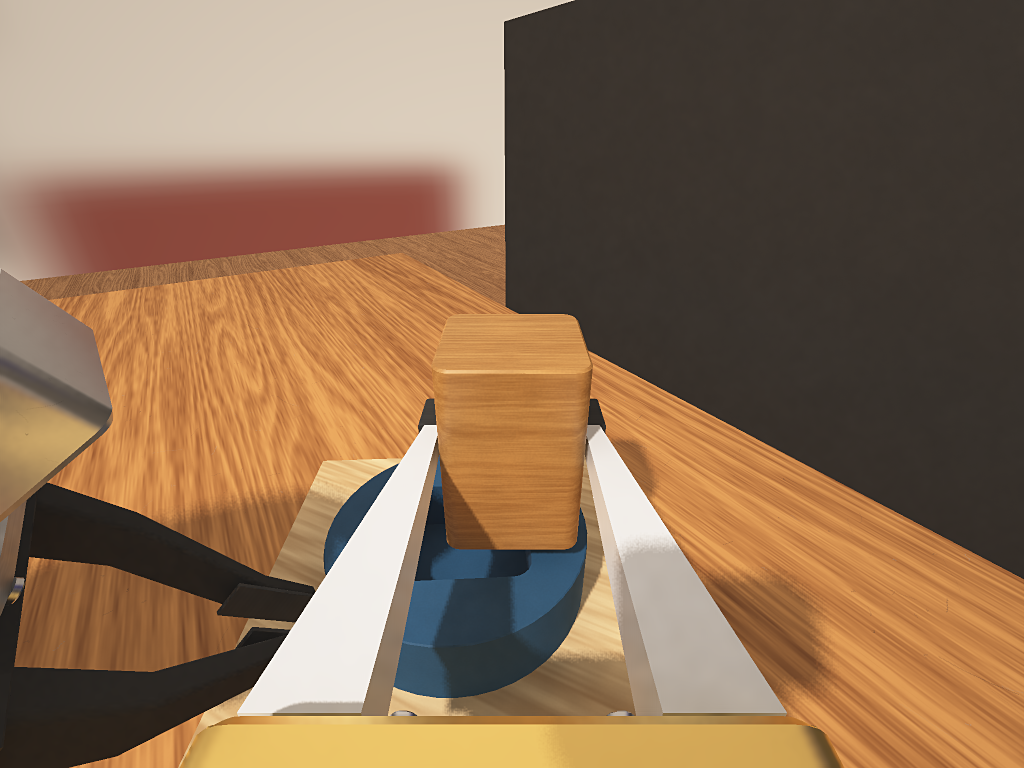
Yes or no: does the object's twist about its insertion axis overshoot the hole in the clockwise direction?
Yes
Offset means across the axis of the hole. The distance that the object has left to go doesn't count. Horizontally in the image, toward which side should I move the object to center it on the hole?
The left.
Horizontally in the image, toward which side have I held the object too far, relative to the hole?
The right.
